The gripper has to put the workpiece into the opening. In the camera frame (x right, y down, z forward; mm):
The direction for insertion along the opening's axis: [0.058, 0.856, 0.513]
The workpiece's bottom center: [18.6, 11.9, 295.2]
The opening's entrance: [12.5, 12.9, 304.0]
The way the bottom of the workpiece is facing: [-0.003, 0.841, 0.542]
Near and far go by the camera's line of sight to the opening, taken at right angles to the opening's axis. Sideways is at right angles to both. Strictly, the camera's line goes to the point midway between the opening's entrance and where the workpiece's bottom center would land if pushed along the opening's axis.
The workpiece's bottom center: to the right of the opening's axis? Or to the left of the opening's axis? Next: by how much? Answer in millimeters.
Right, 6.5 mm
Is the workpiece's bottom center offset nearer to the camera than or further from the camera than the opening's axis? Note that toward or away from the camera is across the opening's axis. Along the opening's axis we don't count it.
Nearer
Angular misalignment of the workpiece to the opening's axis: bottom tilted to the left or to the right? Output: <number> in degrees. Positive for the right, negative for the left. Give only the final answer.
-4
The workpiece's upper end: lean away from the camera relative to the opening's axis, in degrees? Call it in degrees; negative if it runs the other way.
-2
